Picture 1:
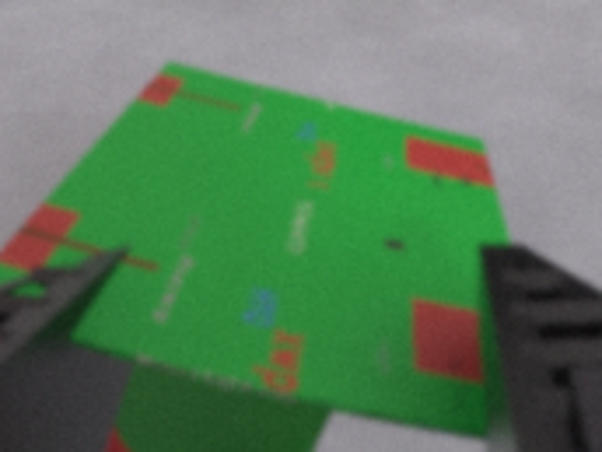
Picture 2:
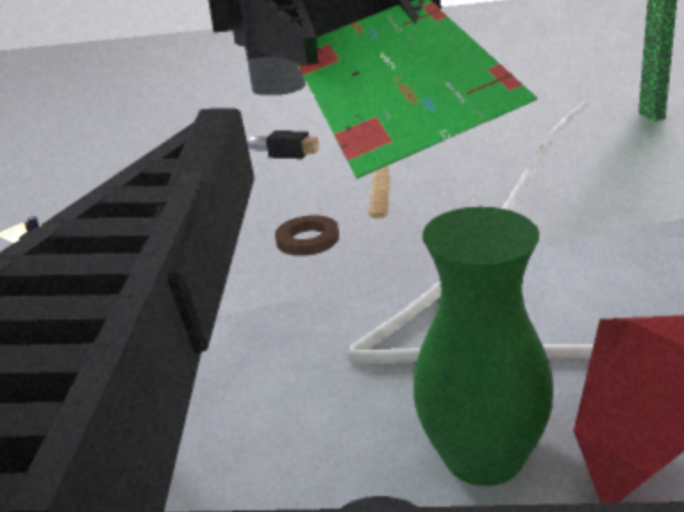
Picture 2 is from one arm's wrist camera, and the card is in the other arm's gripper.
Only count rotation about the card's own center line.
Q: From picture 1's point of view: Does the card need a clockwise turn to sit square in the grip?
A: no
